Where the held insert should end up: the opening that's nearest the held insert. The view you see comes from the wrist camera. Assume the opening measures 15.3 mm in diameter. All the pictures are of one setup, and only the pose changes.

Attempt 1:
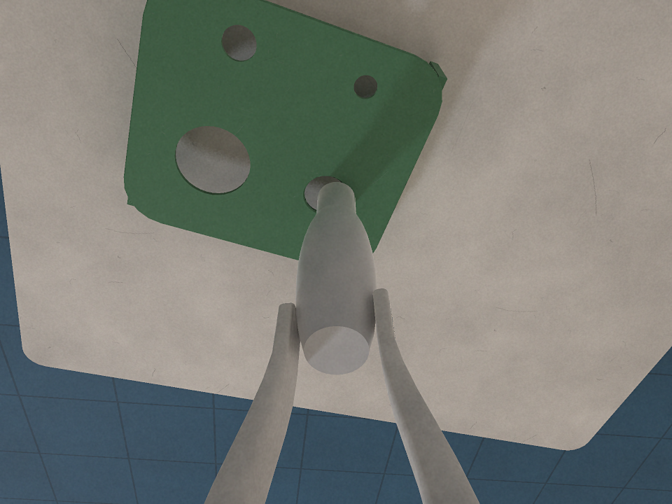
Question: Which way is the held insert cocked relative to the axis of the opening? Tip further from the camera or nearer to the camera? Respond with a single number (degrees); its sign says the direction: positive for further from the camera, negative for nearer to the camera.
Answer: +2
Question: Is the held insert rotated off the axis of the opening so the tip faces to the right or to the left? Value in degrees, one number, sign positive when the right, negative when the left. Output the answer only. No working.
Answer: 0
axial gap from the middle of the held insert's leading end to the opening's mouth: 1.2 mm

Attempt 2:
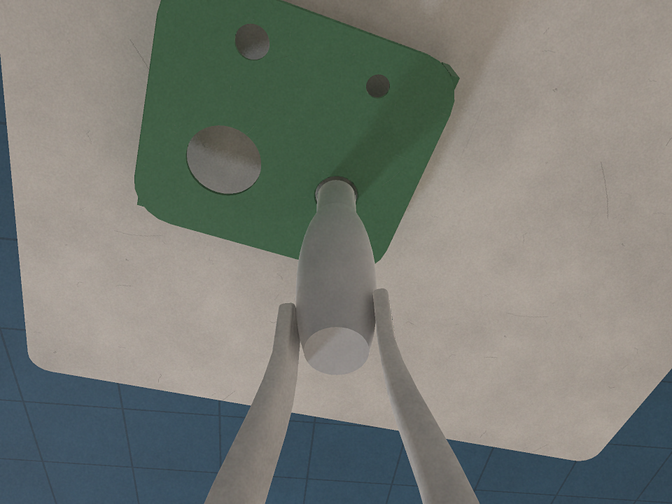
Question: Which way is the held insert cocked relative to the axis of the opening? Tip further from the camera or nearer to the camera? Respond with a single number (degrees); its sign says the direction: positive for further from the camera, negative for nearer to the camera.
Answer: 0
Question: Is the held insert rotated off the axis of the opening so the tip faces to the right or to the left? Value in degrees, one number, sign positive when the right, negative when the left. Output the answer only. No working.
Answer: 0
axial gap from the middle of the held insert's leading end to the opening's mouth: 0.1 mm

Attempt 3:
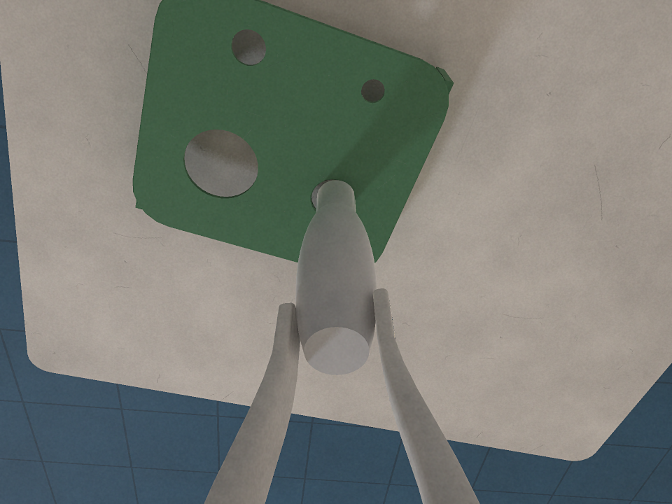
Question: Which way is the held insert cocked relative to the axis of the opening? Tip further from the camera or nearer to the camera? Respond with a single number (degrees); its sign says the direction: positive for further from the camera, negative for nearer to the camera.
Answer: 0
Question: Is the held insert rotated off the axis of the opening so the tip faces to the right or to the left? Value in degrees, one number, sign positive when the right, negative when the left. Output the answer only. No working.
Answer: 0
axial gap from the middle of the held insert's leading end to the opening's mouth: 1.4 mm

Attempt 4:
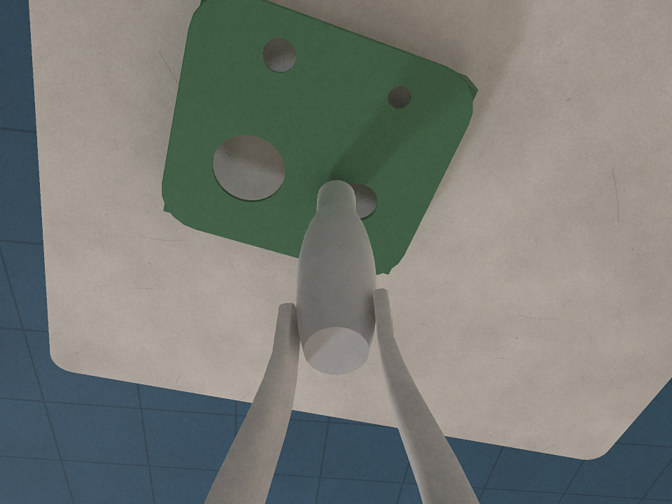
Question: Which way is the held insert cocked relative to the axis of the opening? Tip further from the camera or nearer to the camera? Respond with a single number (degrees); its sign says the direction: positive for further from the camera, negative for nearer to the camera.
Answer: 0
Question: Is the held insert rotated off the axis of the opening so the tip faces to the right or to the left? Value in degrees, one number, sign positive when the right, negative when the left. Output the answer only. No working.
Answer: 0
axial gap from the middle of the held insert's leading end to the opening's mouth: 4.3 mm

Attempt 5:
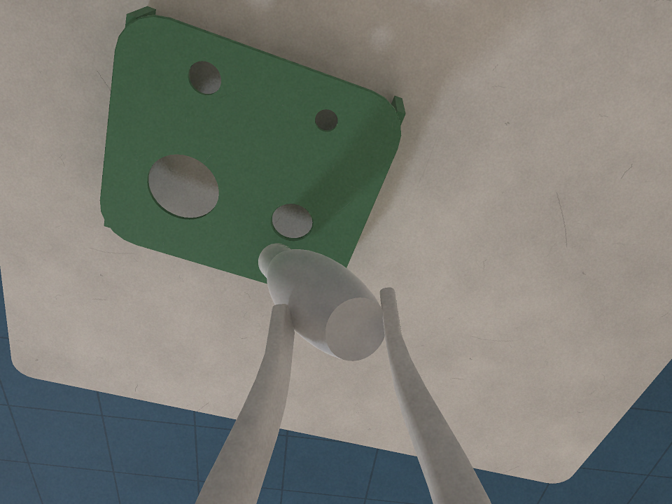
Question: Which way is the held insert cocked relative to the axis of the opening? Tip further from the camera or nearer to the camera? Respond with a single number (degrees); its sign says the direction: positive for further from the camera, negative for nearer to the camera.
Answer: +26
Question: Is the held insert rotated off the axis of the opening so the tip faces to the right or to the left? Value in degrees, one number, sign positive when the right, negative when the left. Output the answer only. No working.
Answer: -16
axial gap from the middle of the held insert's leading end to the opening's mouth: 9.3 mm

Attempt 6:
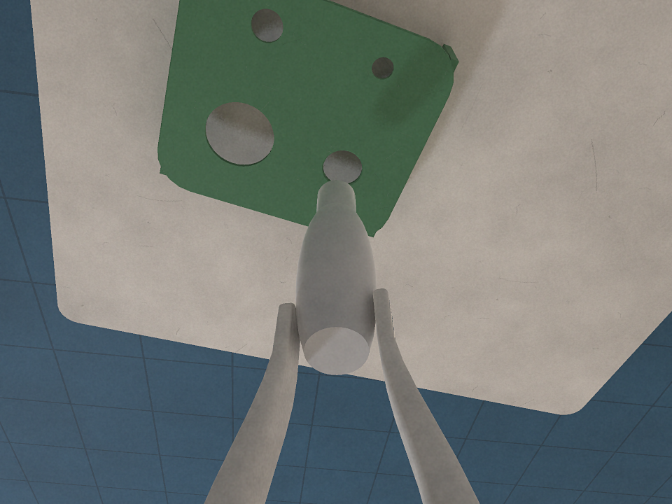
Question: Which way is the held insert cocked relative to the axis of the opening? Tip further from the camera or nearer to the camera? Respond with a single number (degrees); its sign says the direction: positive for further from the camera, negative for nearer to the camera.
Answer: +4
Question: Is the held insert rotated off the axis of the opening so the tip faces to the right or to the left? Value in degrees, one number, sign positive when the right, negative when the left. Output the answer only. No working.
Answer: -1
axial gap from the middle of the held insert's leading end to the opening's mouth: 20.4 mm
